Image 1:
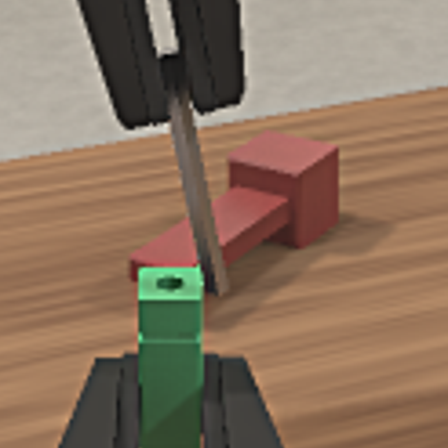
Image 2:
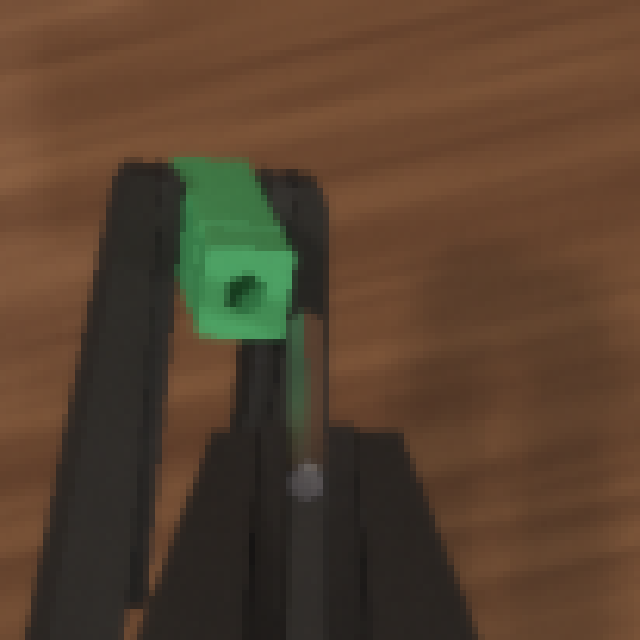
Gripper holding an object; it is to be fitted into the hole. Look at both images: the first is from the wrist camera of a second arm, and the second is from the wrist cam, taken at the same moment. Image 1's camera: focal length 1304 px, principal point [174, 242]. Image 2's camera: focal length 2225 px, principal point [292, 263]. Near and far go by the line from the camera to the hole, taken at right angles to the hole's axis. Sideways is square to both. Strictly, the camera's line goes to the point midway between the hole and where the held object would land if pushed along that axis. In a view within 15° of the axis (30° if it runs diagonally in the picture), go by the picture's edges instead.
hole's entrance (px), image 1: [170, 283]
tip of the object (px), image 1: [216, 290]
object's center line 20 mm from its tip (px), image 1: [184, 136]
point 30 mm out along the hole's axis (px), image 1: [169, 45]
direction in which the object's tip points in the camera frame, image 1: [0.19, 0.88, 0.43]
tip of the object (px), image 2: [305, 327]
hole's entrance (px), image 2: [245, 294]
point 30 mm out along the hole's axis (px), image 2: [313, 455]
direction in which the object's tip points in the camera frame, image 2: [0.00, -0.35, 0.94]
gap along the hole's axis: 0 mm
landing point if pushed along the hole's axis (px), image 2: [304, 325]
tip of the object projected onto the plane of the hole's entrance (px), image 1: [216, 293]
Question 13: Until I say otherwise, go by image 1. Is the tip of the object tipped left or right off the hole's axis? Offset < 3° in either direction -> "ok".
right
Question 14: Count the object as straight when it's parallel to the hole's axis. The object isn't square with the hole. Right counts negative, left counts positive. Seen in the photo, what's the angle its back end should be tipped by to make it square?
-11°
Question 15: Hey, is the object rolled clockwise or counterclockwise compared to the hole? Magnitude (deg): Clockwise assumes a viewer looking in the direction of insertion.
Hard to tell from this view: somewhere between 29° clockwise and 12° counterclockwise. I'd look again from closer, or from another side.
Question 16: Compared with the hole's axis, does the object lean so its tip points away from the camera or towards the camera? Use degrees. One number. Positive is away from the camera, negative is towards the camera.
0
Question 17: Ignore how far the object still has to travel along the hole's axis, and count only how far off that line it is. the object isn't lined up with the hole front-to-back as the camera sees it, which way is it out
forward, toward the camera
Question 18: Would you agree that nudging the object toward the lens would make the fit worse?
Yes
